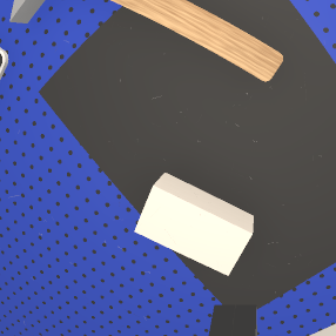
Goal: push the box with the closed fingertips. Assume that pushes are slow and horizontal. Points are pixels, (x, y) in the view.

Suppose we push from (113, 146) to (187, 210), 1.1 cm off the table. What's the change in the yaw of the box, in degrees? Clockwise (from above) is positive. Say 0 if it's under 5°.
0
